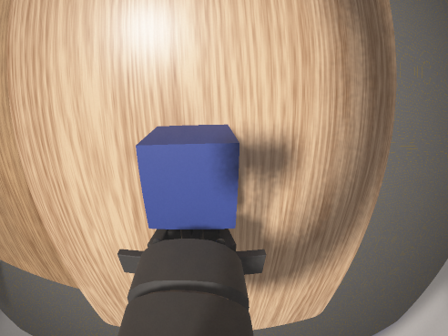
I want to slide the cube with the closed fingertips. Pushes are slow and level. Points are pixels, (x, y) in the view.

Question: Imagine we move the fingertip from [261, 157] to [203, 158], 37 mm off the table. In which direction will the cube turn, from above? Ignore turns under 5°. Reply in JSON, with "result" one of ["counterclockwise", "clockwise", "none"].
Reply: {"result": "counterclockwise"}
